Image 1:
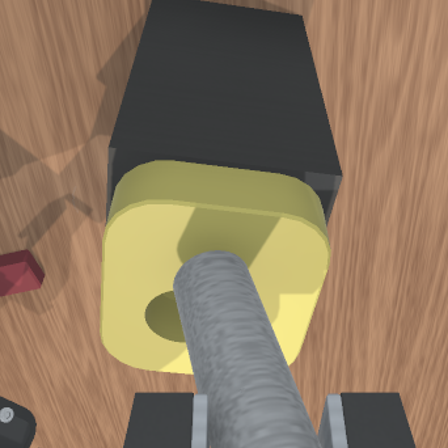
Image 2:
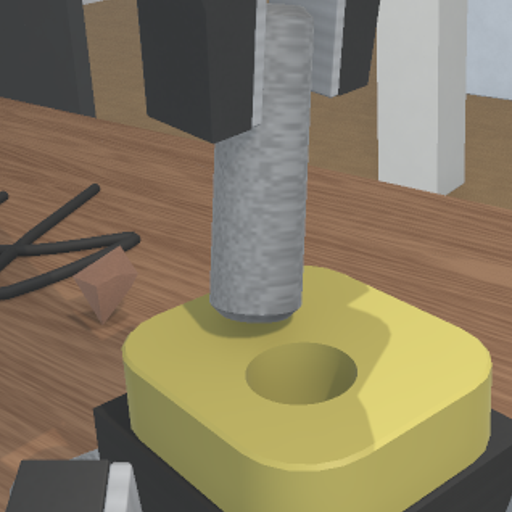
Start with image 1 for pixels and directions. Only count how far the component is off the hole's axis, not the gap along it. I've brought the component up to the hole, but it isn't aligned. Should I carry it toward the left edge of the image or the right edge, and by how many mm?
The left edge, 5 mm
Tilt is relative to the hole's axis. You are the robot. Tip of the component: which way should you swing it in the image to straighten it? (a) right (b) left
a
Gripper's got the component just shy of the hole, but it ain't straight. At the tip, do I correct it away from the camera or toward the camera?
Toward
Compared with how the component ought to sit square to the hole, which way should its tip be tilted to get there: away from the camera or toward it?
Toward it
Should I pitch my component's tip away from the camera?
No.
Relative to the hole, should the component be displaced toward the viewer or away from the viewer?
Away from the viewer
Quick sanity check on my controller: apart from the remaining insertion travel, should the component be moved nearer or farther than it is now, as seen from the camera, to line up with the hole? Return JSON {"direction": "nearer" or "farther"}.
{"direction": "farther"}
